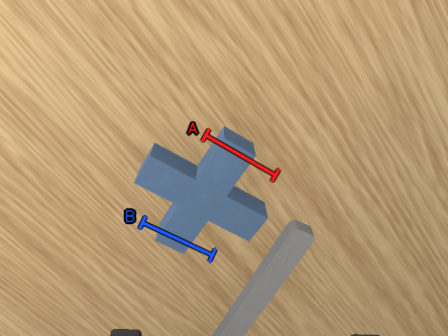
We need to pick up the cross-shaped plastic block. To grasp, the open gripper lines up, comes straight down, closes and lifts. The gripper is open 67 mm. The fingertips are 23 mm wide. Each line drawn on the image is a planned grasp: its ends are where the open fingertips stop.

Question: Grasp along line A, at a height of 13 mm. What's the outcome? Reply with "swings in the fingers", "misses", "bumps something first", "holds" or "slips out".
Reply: holds
